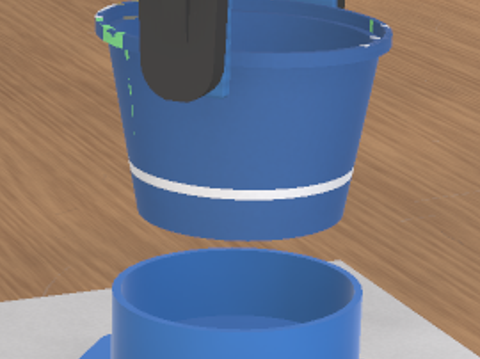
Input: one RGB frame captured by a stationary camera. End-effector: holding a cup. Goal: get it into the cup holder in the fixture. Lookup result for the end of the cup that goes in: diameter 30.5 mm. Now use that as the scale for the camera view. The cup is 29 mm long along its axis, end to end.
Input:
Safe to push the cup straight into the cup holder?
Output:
Yes. It's lined up and straight, so guide it straight in.
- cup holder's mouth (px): (239, 287)
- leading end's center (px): (241, 209)
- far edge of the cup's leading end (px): (242, 180)
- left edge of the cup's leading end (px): (137, 206)
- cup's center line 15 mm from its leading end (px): (244, 113)
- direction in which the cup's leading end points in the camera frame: [-0.09, 0.95, 0.29]
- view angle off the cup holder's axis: 70°
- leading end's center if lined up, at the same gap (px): (241, 209)
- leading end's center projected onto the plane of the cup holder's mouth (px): (239, 287)
